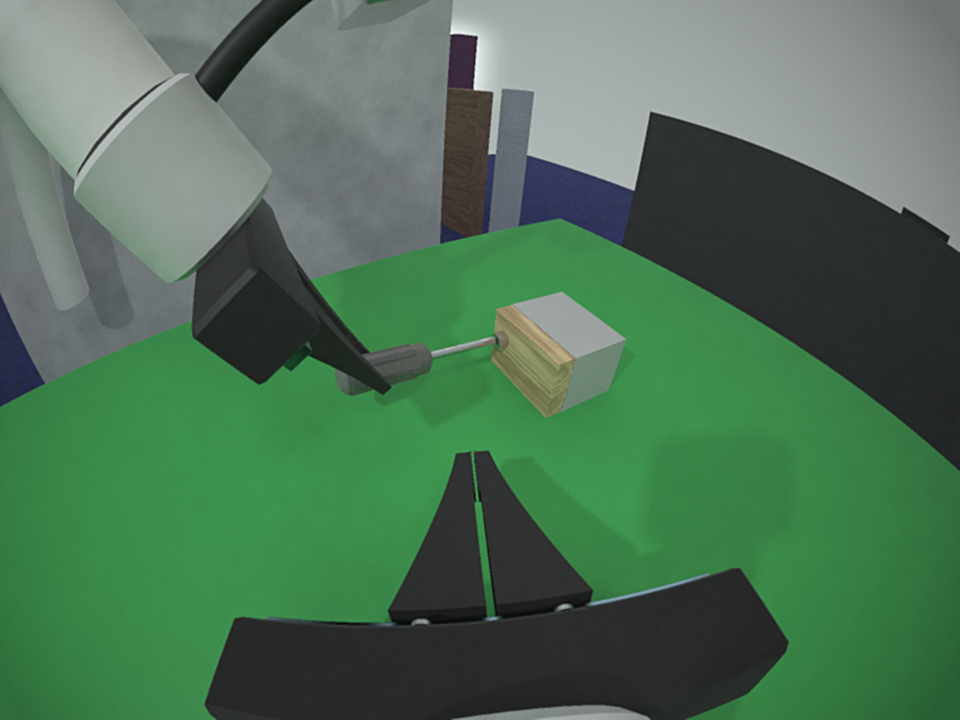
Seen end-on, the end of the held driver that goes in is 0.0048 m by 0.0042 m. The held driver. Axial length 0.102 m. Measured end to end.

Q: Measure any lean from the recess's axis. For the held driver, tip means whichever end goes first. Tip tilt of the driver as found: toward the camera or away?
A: As found, the tip is tilted 6° away from the camera.
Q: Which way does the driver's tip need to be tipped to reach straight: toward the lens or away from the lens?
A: Toward the lens, by 6°.
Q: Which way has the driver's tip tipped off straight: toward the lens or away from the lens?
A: Away from the lens, by 6°.
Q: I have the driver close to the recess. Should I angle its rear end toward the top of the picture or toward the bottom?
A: Bottom
